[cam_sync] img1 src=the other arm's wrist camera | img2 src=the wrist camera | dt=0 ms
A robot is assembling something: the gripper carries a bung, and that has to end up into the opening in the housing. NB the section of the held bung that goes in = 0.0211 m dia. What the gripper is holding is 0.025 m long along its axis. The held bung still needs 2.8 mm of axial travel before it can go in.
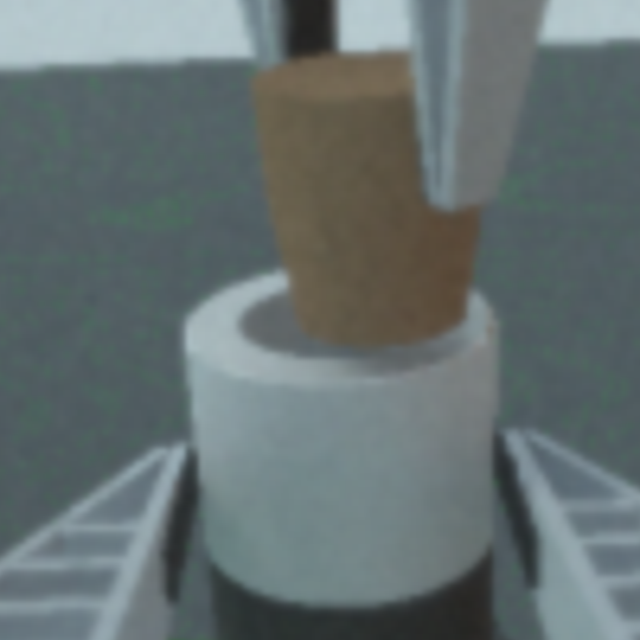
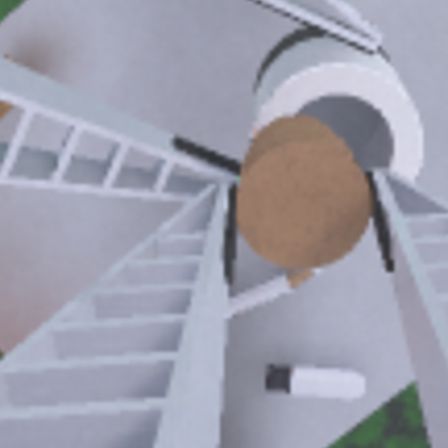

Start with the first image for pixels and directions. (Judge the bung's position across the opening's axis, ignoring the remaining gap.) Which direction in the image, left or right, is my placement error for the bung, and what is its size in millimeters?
Right, 4.5 mm
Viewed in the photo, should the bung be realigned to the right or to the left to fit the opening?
Left
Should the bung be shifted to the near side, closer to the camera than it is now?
No
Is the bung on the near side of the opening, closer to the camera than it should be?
Yes
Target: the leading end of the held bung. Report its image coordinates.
(382, 315)
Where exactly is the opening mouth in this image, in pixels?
(338, 317)
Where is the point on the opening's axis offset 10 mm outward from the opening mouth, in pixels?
(334, 228)
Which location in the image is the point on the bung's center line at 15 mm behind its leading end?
(374, 171)
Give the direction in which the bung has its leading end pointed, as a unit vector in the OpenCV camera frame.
[0.08, 0.91, 0.41]
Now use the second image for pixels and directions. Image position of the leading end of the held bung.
(294, 158)
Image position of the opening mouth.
(337, 149)
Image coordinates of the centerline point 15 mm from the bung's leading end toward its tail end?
(299, 186)
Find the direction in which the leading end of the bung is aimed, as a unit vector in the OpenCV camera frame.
[-0.02, -0.31, 0.95]
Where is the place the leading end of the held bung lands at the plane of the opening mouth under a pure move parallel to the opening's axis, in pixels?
(294, 153)
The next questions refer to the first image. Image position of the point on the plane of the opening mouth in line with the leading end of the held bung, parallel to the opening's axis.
(383, 341)
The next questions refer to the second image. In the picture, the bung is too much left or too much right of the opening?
Too much left
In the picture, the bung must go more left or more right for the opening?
More right
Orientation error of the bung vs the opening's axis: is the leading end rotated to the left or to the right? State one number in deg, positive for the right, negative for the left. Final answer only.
-2
